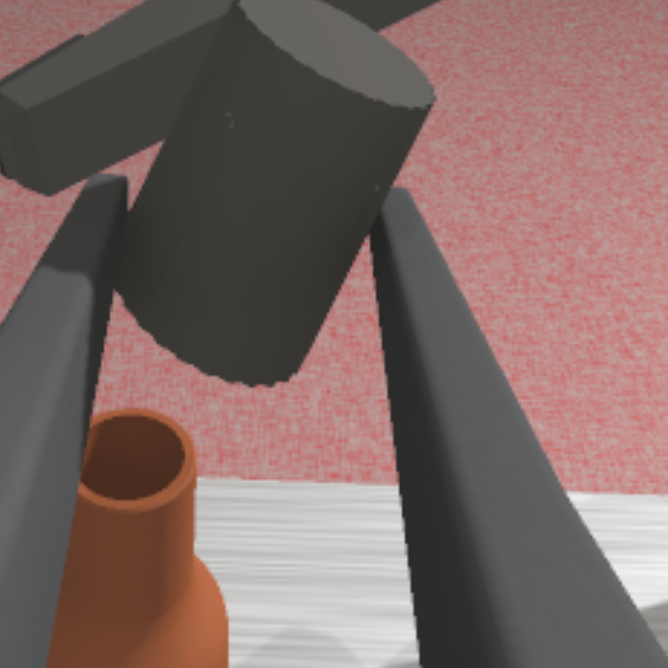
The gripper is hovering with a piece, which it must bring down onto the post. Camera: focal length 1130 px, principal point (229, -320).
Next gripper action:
Swing the piece's back end 24.0° left, pivoting on its leading end. Shift the piece 5.8 mm left and 2.7 mm away from the camera. Then guide it straight on.
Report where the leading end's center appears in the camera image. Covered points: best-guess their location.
(207, 300)
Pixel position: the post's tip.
(128, 455)
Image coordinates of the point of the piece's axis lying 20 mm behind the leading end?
(320, 71)
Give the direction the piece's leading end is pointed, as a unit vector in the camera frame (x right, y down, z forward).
[-0.43, 0.90, 0.06]
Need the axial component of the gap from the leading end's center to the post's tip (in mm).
14.9 mm
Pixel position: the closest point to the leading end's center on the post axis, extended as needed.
(132, 278)
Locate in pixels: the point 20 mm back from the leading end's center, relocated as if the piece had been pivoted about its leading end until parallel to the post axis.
(214, 48)
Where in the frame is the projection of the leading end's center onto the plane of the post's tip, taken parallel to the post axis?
(201, 482)
